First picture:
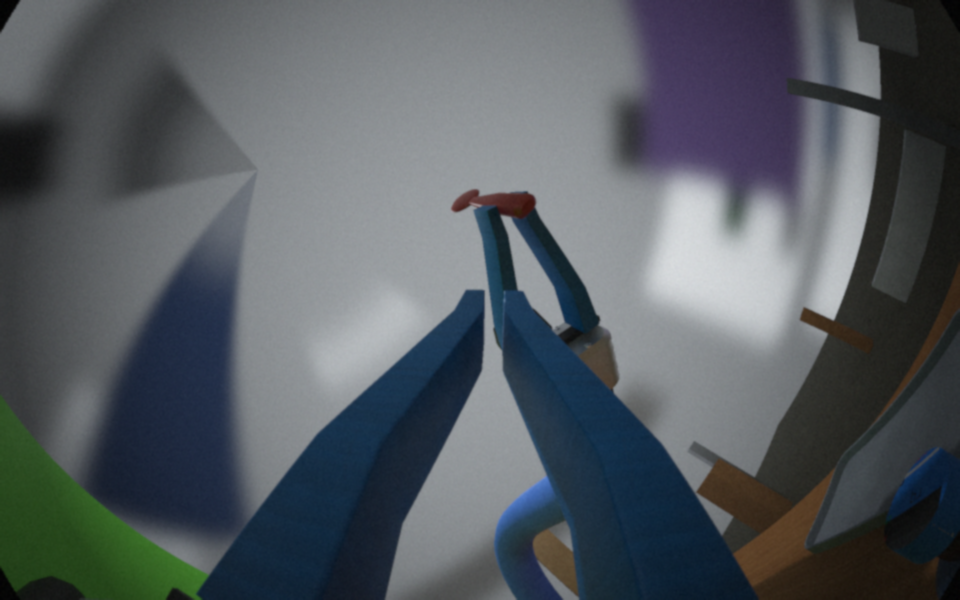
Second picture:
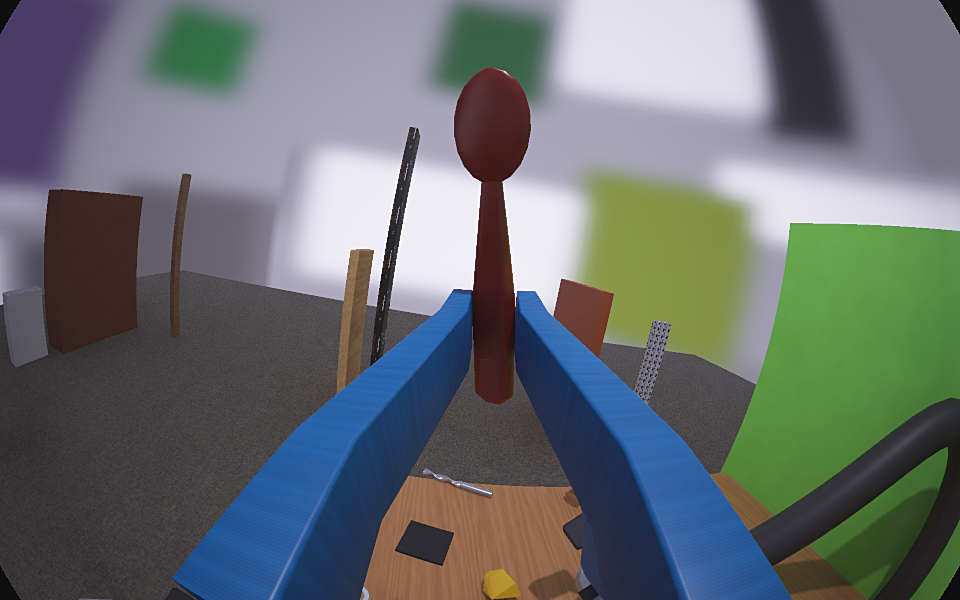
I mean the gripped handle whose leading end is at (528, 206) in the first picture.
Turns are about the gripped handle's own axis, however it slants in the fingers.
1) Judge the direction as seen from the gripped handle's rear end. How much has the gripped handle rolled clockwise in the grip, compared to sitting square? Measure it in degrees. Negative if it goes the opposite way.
20

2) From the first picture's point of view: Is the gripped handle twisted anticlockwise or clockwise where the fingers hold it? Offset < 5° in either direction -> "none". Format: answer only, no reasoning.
anticlockwise

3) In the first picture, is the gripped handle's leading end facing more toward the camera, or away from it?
toward
